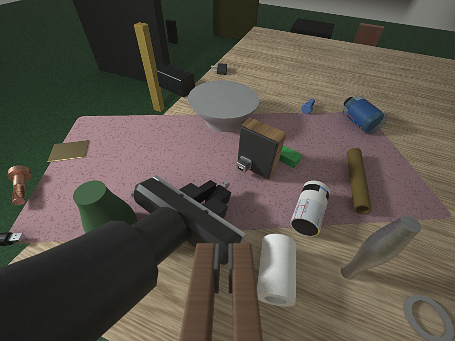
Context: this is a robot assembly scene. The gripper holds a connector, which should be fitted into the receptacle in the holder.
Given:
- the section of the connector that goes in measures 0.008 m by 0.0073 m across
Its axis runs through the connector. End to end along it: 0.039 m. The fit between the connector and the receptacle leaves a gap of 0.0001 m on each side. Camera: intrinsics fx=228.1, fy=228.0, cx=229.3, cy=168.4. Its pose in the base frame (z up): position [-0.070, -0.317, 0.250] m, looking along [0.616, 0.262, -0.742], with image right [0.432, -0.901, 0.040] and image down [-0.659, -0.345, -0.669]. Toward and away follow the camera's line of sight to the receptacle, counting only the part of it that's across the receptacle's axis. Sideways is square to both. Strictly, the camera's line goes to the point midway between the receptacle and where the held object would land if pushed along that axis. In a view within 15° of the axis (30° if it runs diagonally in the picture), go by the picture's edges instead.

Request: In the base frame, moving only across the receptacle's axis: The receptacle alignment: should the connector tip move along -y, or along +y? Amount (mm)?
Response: 0 mm
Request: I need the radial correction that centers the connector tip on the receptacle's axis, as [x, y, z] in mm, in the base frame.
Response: [0.0, 0.0, 0.0]
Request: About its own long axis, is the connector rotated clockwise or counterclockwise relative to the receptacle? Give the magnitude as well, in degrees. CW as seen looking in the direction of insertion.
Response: Unclear from this view: probably between 11.0° clockwise and 56.0° counterclockwise. A closer look or another angle would help.
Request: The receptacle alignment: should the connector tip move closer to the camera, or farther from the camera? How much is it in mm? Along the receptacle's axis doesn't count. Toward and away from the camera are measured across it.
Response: Unclear from this view: probably between 2 mm closer and 8 mm farther. A closer look or another angle would help.
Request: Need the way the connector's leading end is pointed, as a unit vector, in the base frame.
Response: [0.99, -0.16, 0.00]
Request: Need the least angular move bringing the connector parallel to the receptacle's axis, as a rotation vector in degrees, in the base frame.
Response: [0, 0, 0]
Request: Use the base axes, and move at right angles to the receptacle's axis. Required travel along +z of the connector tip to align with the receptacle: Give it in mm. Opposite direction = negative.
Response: 0
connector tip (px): [227, 182]
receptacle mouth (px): [240, 168]
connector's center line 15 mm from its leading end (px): [220, 190]
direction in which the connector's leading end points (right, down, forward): [0.57, -0.60, 0.57]
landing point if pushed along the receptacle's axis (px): [240, 168]
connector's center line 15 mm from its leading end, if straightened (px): [220, 190]
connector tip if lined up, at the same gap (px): [227, 182]
